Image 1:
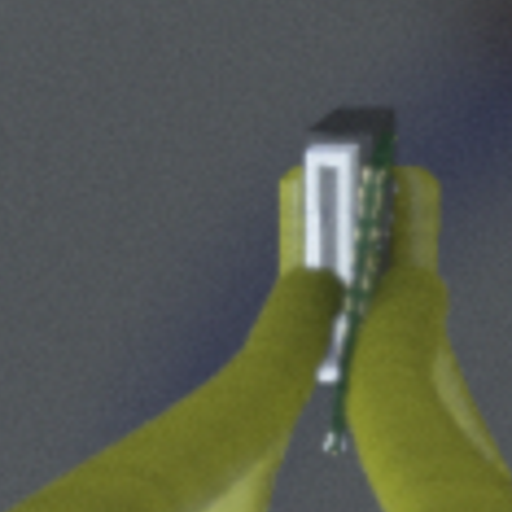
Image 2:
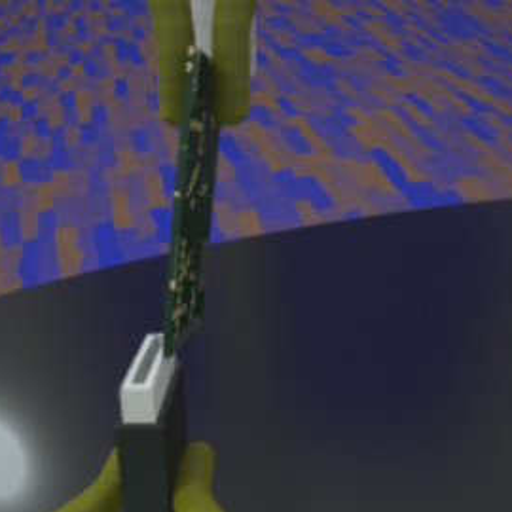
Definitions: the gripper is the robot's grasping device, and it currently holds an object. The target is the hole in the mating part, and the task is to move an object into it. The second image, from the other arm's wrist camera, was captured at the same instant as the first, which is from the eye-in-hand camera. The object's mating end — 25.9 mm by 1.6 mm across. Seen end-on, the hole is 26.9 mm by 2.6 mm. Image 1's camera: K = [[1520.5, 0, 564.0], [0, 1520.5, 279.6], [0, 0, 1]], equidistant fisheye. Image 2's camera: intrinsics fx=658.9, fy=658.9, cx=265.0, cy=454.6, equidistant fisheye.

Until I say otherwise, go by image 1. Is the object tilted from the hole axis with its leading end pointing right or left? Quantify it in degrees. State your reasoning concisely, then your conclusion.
Leading end at [375, 233]
50 mm back along its center line: [356, 302]
If it were straight, that would be at [299, 342]
The difference has a component of 57.9 px right
At about 10.44 px/mm, that's 57.9 / 10.44 = 5.5 mm
Its rear end leans asin(5.5 / 50) = 6° that way, so its leading end points left
So: Left, 6°
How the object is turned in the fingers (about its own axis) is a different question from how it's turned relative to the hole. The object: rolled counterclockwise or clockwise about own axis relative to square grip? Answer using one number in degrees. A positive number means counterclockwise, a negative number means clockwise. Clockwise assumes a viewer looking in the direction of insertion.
-9
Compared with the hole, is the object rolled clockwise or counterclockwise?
Clockwise
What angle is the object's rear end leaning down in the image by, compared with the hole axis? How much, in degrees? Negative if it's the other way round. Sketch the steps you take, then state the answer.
Leading end at [375, 233]
50 mm back along its center line: [356, 302]
If it were straight, that would be at [299, 342]
The difference has a component of 39.5 px up in the image
At about 10.28 px/mm, that's 39.5 / 10.28 = 3.8 mm
Its rear end leans asin(3.8 / 50) = 4° that way, so its leading end points down in the image
So: -4
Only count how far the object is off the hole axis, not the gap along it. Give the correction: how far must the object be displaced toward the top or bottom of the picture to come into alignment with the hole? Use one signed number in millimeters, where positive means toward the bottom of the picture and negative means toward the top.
+4.9 mm
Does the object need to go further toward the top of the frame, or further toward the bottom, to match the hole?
Further toward the bottom
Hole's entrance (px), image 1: [329, 268]
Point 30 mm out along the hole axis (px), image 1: [281, 331]
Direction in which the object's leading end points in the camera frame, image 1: [-0.09, -0.16, 0.98]
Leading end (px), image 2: [183, 341]
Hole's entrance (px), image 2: [149, 357]
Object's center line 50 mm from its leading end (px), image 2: [206, 91]
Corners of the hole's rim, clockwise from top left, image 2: [153, 336], [165, 335], [144, 383], [130, 383]
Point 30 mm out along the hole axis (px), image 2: [140, 205]
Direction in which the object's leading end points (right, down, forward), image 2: [-0.11, 0.91, 0.41]
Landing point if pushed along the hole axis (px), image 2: [183, 348]
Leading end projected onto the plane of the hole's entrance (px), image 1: [376, 231]
